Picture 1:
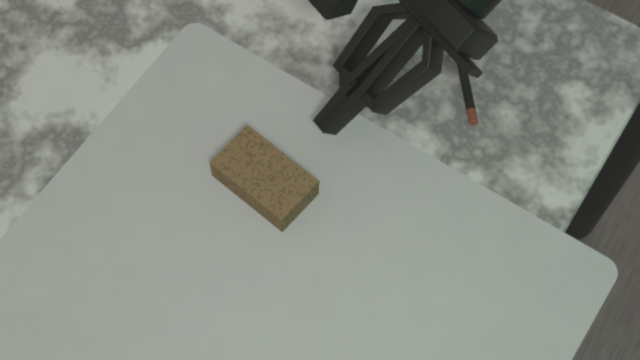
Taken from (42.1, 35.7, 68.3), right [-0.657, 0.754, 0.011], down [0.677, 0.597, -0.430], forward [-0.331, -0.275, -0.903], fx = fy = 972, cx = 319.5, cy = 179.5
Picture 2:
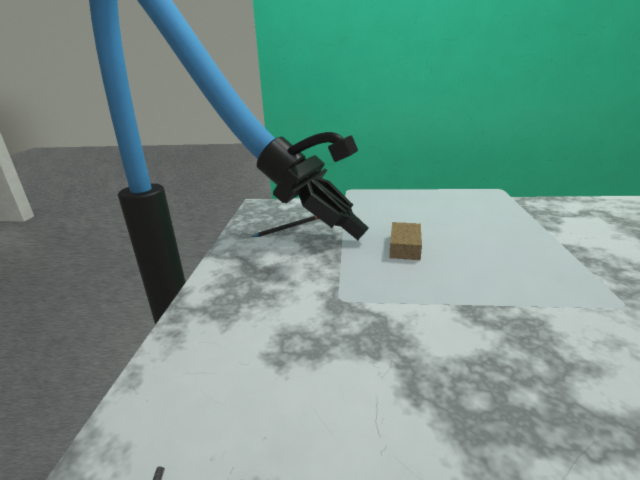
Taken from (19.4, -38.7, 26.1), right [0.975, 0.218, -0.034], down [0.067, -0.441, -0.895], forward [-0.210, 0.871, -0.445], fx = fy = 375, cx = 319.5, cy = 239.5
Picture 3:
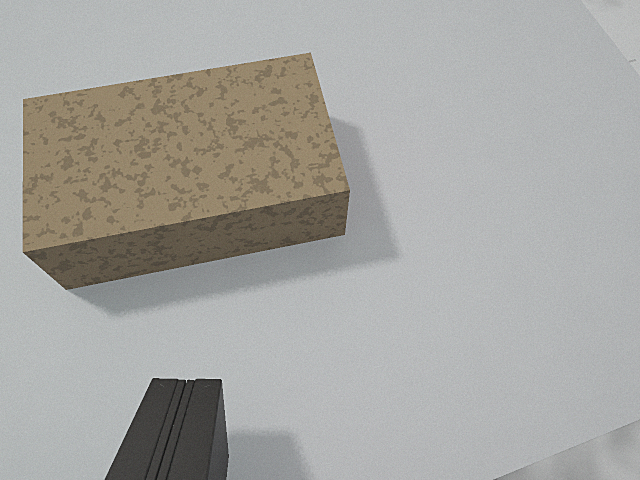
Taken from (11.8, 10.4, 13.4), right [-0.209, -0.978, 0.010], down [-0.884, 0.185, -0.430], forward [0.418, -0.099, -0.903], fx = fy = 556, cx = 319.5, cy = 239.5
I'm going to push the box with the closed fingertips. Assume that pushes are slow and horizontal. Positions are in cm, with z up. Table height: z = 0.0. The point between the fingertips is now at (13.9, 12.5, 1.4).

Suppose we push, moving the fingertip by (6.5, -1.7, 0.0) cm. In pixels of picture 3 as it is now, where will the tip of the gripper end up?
(230, 151)

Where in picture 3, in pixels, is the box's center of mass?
(190, 169)

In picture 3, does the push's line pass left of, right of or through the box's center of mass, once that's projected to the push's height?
Right of it

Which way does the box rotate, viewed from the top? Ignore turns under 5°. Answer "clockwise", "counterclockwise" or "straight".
counterclockwise

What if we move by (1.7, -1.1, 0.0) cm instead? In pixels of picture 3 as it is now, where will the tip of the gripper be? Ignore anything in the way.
(231, 331)

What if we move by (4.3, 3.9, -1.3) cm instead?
(29, 287)
